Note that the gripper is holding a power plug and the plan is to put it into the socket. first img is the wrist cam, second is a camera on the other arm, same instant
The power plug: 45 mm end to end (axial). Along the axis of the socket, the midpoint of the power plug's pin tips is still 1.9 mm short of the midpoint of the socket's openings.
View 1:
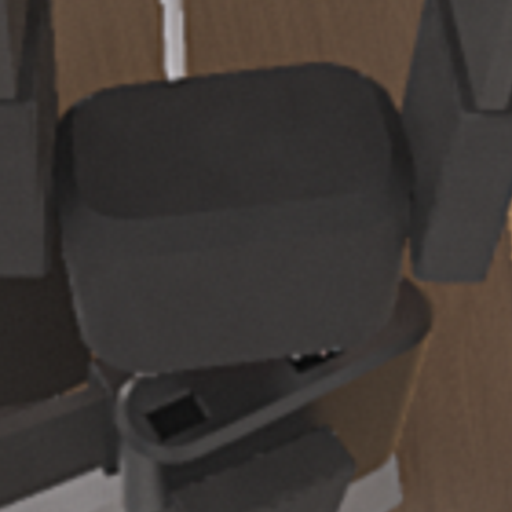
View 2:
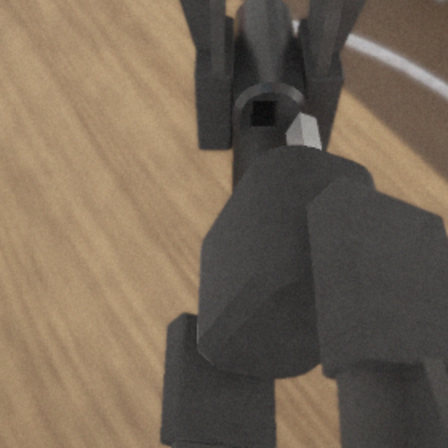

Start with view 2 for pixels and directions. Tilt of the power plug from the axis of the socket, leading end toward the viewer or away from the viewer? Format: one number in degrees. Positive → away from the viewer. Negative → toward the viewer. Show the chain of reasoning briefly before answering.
If it were straight, the power plug would be seen about 46° from end-on
It's seen about 43° from end-on
Its tail end leans 46 - 43 = 3° toward the viewer, so its leading end points away from the viewer
Answer: +3
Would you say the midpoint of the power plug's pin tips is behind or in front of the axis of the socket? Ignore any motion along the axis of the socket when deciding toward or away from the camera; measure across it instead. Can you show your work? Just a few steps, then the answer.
View 2: leading end at (277, 158), socket at (261, 151)
View 1: leading end at (235, 353), socket at (245, 381)
Let g be the gap along the axis, d the offset away from view 2's camera, and s the offset to the right in view 2
s ≈ 3.7 mm
In view 2 it looks 1.9 mm out along the axis: 0.71 g + 0.7 d - 0.01 s = 1.9
In view 1 it looks -1.8 mm across the axis (right is positive): 0.76 d - 0.65 s = -1.8
Solving: g = 1.9 mm, d = 0.8 mm
Answer: behind
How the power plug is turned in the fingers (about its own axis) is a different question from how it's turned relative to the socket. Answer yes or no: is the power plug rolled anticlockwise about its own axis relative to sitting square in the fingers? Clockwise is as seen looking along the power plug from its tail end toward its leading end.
yes
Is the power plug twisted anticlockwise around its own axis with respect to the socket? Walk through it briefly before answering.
Across its leading end, its midline runs from (269, 156) to (285, 161)
Matched to the socket, that would run from (269, 158) to (286, 158)
So it's rolled about 22° clockwise
Answer: no
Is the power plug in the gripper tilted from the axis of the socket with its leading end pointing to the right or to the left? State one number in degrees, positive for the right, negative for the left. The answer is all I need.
0
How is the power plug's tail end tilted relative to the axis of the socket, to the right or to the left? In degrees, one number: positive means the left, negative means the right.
0
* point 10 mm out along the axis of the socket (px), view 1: (248, 341)
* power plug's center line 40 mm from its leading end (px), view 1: (230, 166)
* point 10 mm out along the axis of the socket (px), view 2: (262, 184)
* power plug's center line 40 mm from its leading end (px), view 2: (291, 313)
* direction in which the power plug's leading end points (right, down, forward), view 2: [-0.01, -0.64, 0.77]
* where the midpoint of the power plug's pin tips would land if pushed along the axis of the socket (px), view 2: (277, 152)
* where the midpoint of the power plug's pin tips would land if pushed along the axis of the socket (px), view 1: (234, 360)
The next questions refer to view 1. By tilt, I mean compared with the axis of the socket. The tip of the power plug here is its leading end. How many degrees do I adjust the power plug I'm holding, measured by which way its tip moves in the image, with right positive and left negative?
-2°
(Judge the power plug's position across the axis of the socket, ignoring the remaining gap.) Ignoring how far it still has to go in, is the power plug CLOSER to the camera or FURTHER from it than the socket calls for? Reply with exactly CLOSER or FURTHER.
FURTHER
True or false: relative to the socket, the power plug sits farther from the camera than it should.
True
